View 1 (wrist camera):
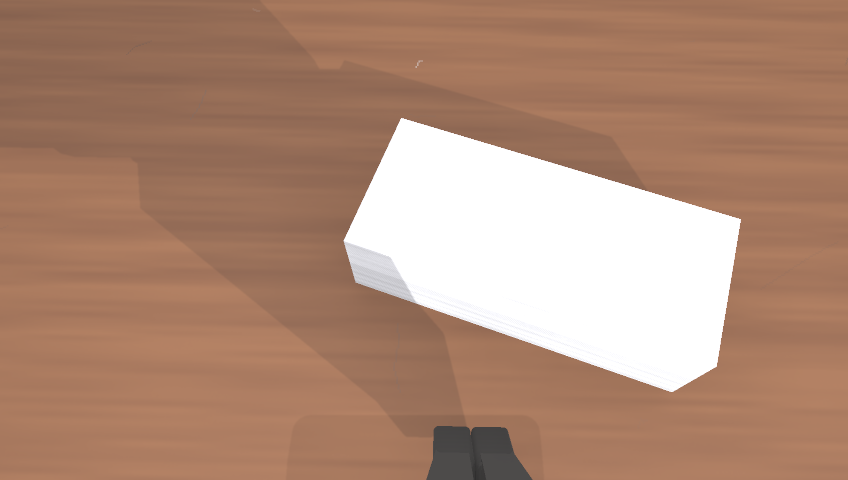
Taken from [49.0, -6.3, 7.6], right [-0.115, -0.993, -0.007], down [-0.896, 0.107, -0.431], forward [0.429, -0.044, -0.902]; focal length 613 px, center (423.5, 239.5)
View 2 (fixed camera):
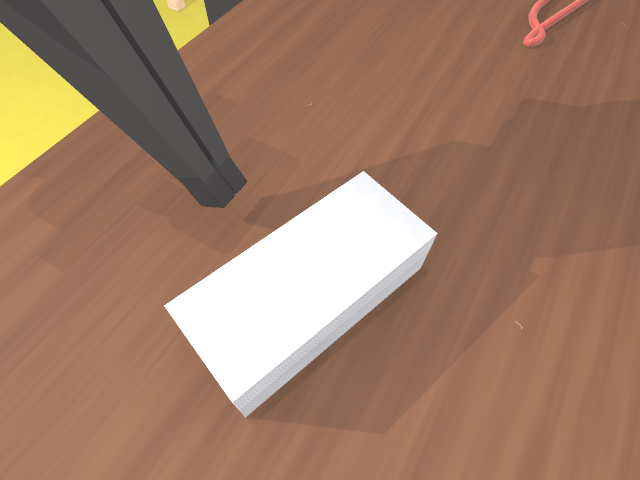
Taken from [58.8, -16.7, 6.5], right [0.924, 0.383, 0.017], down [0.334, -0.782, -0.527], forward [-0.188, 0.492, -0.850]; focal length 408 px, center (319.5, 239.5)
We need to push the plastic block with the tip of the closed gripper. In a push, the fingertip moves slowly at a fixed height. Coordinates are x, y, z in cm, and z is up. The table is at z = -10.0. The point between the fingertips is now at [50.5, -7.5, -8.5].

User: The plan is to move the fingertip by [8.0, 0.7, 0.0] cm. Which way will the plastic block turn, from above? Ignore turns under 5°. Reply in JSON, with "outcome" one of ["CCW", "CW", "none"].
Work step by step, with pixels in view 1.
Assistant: The push goes from [469, 462] to [407, 188].
In view 1, it goes mostly up.
The center of mass is at [534, 253].
The push's line passes left of the center of mass.
Pushing up, left of the center of mass, turns it clockwise.
Answer: {"outcome": "CW"}

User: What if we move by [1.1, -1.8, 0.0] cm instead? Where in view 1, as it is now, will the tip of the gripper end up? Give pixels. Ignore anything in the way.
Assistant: [532, 408]

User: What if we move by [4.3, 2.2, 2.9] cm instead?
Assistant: [356, 267]

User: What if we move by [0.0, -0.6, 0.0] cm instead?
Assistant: [495, 458]
